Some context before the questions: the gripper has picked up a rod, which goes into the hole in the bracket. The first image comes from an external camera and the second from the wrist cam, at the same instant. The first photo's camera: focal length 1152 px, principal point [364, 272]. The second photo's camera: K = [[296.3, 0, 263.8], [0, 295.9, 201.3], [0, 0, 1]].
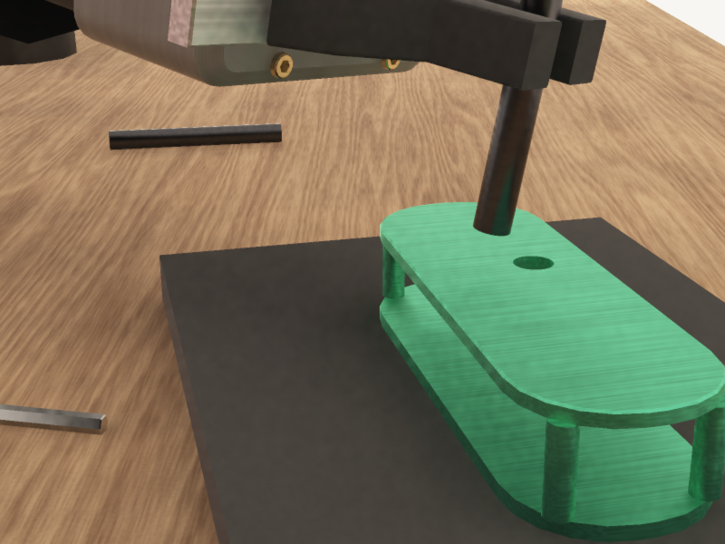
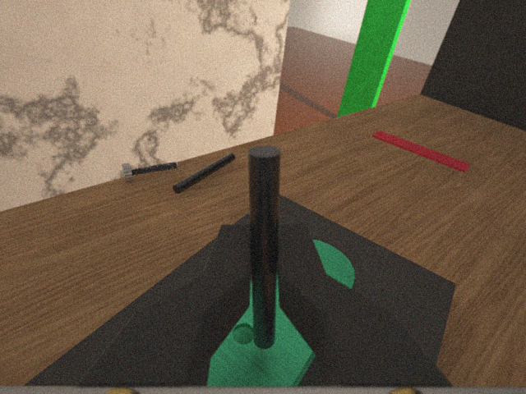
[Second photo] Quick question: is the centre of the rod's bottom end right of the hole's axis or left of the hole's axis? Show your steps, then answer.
Leading end at [264, 338], hole at [243, 333]
Gap along the axis ≈ 7.4 mm
Pushed straight in, it lands at [262, 349]
Its miss has a component of 20.7 px right
Scale that way ≈ 2.84 px/mm
Offset = 20.7 / 2.84 = 7.3 mm
Final answer: Right

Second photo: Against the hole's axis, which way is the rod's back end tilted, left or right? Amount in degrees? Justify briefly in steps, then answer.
Leading end at [264, 338]
50 mm back along its center line: [264, 210]
If it were straight, that would be at [285, 230]
The difference has a component of 24.0 px left
At about 4.24 px/mm, that's 24.0 / 4.24 = 5.7 mm
Its back end leans asin(5.7 / 50) = 7° that way, so its leading end points right
Final answer: 7° left

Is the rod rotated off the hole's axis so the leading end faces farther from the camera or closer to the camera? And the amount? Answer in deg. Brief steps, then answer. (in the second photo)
If it were straight, the rod would be seen about 27° from end-on
It's seen about 35° from end-on
Its back end leans 35 - 27 = 8° farther from the camera, so its leading end points closer to the camera
Final answer: 8° closer

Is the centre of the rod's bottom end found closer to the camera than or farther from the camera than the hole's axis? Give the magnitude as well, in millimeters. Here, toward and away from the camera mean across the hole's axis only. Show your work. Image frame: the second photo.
The second photo: leading end at [264, 338], hole at [243, 333]
The first photo: leading end at [491, 229], hole at [533, 262]
Let g be the gap along the axis, d the offset away from the second photo's camera, and s the offset to the right in the second photo
s ≈ 7.3 mm
In the second photo it looks -1.0 mm out along the axis: 0.46 g + 0.88 d - 0.06 s = -1.0
In the first photo it looks 6.0 mm out along the axis: 0.94 g - 0.21 d - 0.27 s = 6.0
Solving: g = 7.5 mm, d = -4.5 mm
Final answer: 4.5 mm closer

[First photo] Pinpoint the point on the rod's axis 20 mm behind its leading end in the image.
[514, 126]

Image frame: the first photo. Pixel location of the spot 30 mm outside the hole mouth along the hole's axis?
[540, 109]

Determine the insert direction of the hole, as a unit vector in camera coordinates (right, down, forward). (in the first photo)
[0.01, 0.94, 0.35]

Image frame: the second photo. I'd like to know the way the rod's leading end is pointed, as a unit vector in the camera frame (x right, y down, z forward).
[0.00, 0.86, 0.50]

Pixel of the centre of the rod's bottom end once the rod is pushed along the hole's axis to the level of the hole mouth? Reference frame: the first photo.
[490, 266]

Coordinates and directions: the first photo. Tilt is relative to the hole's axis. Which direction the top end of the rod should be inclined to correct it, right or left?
It should be inclined to the left.

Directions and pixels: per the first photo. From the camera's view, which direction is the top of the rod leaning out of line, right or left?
Right
